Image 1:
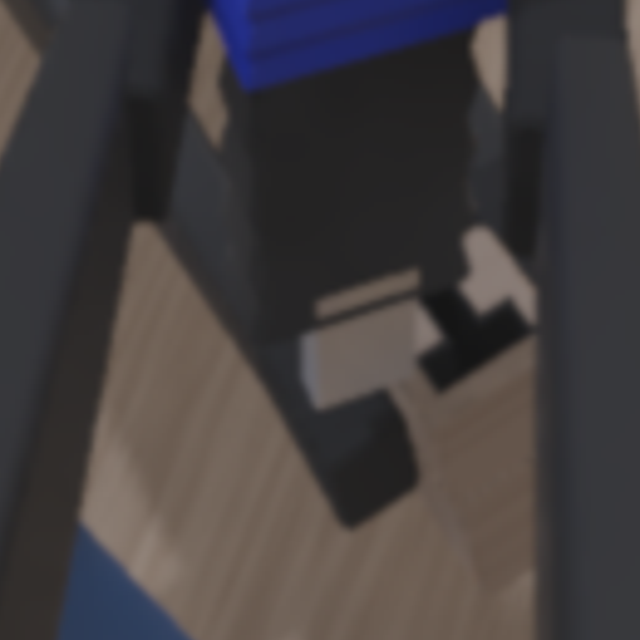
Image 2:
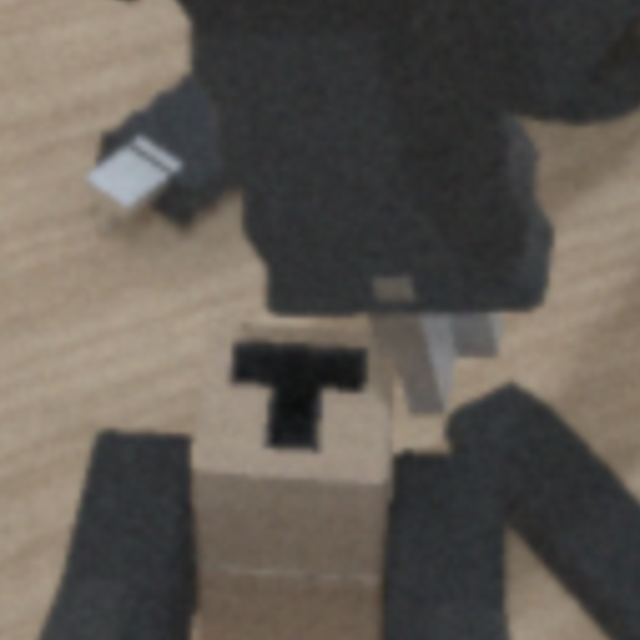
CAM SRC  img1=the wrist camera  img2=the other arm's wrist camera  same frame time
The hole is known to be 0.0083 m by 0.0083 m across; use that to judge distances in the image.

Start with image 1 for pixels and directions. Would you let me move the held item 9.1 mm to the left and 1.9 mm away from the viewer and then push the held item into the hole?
No. That move goes the wrong way. Tilt the held item's tail end 13° to the left, pivoting on its tip. Twist it 6° anticlockwise, as seen from its tail end. Shift the held item 9.1 mm to the right and 1.9 mm away from the viewer. Then push it straight in.
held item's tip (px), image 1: (345, 352)
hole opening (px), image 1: (457, 320)
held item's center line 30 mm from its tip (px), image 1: (348, 65)
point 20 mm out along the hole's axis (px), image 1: (407, 155)
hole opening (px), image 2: (296, 395)
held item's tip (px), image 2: (436, 371)
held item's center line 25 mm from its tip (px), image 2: (357, 73)
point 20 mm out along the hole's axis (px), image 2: (295, 178)
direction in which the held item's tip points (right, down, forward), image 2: [0.24, 0.82, 0.52]
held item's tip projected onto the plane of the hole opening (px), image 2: (434, 408)
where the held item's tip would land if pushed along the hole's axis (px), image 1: (355, 381)
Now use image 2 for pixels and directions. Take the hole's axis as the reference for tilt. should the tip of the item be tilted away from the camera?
yes
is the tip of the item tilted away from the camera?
no
